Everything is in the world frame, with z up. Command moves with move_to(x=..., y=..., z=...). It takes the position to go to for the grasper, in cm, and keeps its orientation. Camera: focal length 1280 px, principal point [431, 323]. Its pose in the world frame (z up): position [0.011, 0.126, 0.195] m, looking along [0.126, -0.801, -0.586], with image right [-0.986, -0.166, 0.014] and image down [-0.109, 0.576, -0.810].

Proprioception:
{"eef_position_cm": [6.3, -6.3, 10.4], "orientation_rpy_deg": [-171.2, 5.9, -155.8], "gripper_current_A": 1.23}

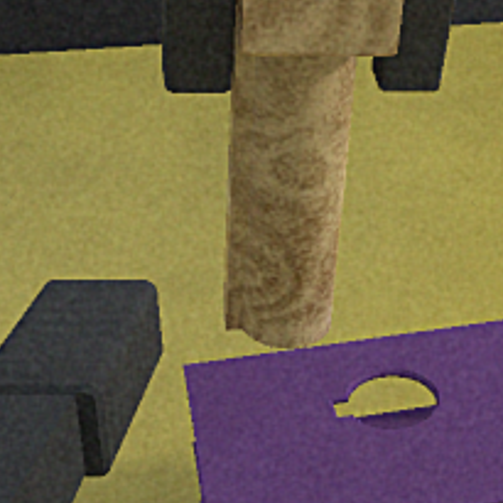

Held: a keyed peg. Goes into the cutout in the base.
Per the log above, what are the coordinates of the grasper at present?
[6.3, -6.3, 10.4]

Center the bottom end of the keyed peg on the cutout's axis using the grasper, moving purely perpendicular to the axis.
move_to(x=4.4, y=-7.2, z=10.4)

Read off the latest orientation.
[-171.2, 5.9, -155.8]
